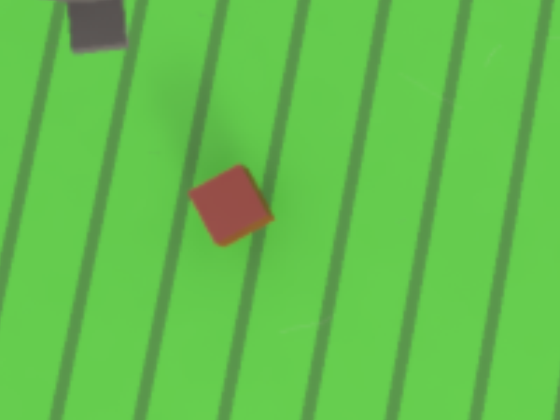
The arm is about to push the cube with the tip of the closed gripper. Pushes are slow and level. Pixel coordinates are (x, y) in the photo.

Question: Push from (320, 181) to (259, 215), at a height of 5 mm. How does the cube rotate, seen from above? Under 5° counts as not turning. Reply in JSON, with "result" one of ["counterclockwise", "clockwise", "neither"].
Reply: {"result": "clockwise"}
